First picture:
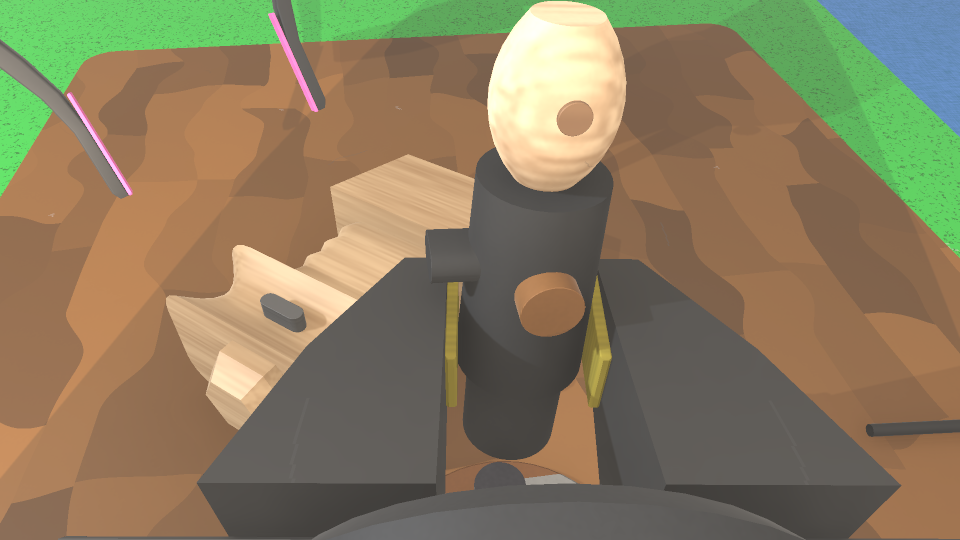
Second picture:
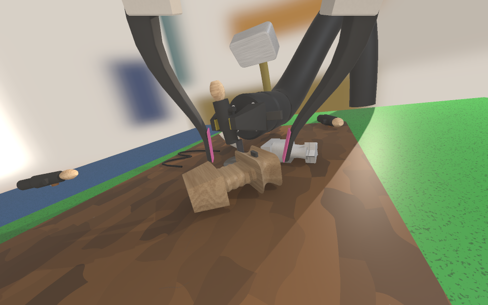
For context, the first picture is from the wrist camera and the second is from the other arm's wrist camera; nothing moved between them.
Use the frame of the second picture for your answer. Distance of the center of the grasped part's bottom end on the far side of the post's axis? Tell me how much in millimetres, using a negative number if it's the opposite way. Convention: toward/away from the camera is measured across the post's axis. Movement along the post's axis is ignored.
-8.9
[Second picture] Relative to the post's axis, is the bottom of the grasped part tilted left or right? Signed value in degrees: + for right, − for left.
4.9
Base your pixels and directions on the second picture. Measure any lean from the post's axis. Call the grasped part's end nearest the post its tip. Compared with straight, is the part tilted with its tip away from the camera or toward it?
It's tilted with its tip away from the camera.
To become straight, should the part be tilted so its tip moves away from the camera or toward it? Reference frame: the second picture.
It should be tilted so its tip moves toward the camera.
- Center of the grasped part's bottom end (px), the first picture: (507, 423)
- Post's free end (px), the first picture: (500, 485)
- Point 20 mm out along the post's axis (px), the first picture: (505, 420)
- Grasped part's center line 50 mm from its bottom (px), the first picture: (540, 203)
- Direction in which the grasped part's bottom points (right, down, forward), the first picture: [-0.06, 0.77, 0.63]
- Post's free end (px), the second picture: (238, 140)
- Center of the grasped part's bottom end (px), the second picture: (232, 142)
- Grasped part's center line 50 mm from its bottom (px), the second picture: (221, 104)
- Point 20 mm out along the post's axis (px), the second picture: (236, 125)
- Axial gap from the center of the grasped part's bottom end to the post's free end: 0.9 mm
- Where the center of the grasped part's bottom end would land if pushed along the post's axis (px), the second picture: (232, 142)
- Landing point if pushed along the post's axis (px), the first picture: (507, 425)
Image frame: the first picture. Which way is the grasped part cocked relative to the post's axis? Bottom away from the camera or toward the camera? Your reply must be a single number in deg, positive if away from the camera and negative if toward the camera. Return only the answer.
-4.6
